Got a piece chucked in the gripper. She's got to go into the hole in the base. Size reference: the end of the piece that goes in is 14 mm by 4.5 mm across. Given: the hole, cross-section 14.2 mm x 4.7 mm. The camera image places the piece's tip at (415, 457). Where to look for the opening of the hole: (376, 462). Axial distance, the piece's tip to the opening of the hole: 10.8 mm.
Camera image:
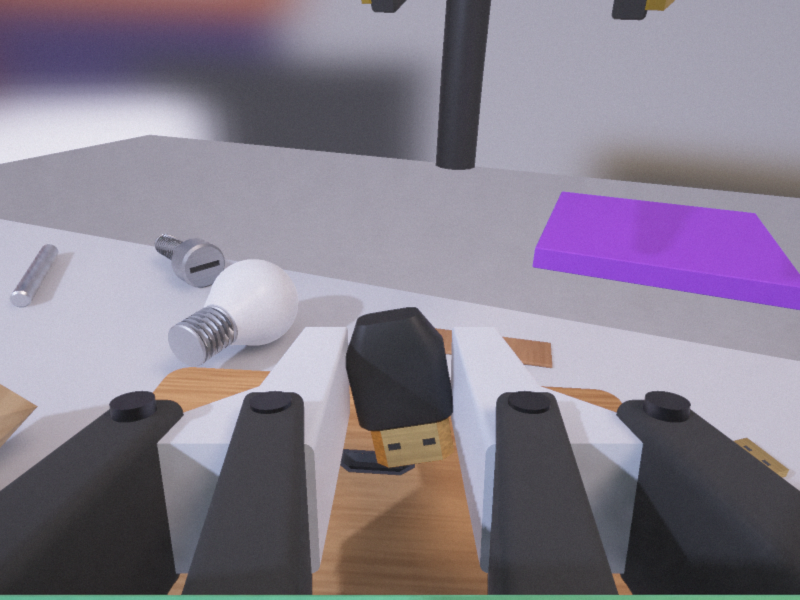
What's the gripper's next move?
Swing the piece's rear end 12 degrees right and 8 degrees towards the camera, pivoting on its bottom. Turn it 3 degrees clockwise, as seen from its rear end. Shift the piece 7.6 mm left and 9.8 mm away from the camera. Then push it straight in.
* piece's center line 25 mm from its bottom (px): (390, 330)
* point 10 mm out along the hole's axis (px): (376, 424)
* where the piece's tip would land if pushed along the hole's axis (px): (413, 500)
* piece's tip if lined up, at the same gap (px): (376, 421)
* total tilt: 14 degrees
